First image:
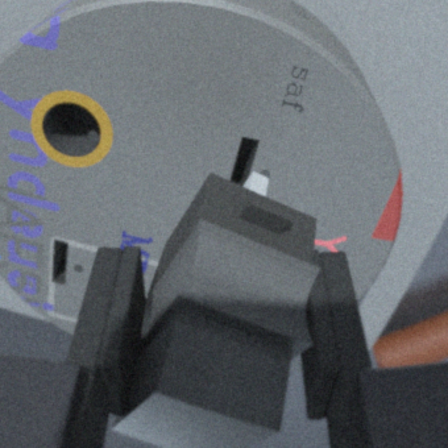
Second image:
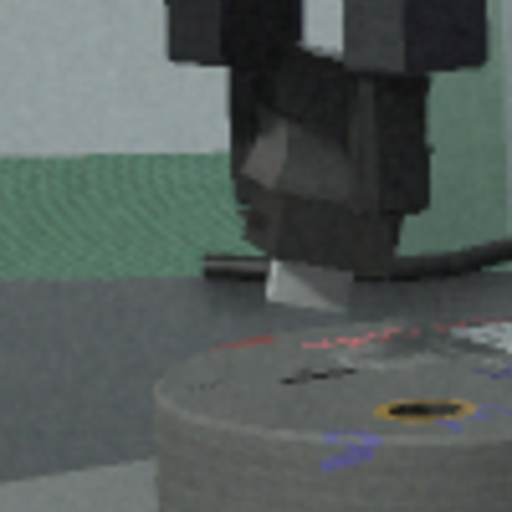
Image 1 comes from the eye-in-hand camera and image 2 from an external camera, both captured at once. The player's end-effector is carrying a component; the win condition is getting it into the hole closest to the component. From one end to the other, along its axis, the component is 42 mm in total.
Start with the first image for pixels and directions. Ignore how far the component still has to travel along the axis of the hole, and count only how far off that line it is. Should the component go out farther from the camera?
Yes
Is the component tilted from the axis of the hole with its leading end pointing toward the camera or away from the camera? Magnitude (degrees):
Toward, 12.1°
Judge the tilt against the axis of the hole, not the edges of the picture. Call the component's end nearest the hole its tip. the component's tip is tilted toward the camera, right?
yes
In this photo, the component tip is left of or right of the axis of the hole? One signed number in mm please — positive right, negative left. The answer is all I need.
1
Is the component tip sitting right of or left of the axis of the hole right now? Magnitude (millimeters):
Right, 1 mm
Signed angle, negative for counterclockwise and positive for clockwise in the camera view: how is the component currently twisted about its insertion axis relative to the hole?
11.9°
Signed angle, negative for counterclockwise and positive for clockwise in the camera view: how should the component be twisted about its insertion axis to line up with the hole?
-11.9°
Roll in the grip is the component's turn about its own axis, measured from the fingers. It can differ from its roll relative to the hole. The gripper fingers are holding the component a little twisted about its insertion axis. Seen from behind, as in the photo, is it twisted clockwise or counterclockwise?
Clockwise
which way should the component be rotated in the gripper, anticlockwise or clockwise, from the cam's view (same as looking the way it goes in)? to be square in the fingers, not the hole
anticlockwise
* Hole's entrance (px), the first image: (241, 169)
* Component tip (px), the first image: (244, 196)
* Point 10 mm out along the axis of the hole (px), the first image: (241, 199)
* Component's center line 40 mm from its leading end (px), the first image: (190, 419)
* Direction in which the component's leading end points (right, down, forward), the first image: [0.21, -0.58, 0.79]
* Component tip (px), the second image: (304, 305)
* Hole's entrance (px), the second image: (319, 376)
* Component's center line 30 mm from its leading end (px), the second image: (343, 129)
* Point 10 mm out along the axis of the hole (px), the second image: (317, 317)
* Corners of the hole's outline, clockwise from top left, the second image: (277, 380), (350, 369), (360, 372), (287, 383)
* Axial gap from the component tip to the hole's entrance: 12 mm
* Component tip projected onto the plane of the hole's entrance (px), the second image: (307, 378)
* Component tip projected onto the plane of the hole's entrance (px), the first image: (245, 159)
